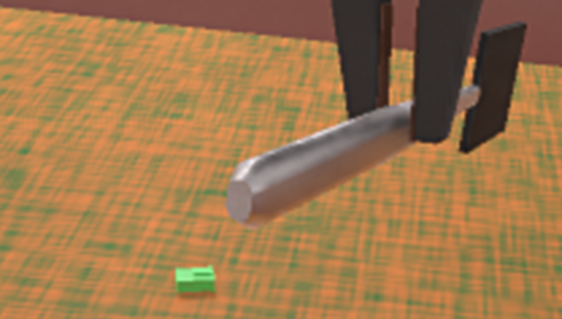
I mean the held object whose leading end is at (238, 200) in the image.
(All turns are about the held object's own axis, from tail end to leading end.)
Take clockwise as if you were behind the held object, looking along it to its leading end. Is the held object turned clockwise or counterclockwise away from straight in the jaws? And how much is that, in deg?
Counterclockwise, 7.9°
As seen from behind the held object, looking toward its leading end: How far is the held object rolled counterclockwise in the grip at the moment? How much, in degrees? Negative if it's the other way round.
7.9
